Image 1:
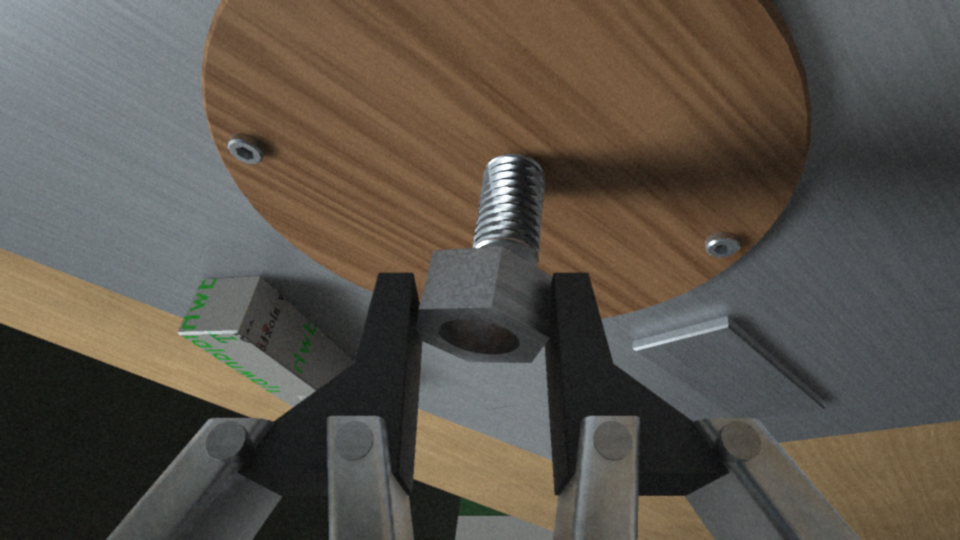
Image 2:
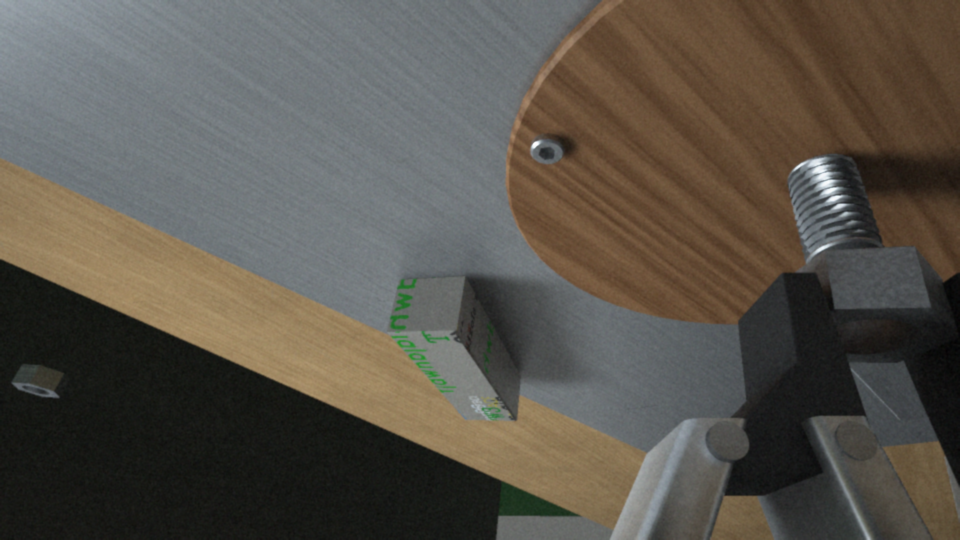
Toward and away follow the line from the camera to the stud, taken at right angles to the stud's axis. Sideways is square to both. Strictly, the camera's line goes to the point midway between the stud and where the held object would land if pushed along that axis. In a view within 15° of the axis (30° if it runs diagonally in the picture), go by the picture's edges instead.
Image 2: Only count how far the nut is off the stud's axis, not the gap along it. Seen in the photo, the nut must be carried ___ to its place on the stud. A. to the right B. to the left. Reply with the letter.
B
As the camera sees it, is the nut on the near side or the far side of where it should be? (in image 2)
the near side
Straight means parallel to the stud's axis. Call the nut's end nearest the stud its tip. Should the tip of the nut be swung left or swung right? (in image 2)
It should be swung left.
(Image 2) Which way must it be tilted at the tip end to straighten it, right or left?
left
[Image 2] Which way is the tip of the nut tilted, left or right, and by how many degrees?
Right, 4 degrees
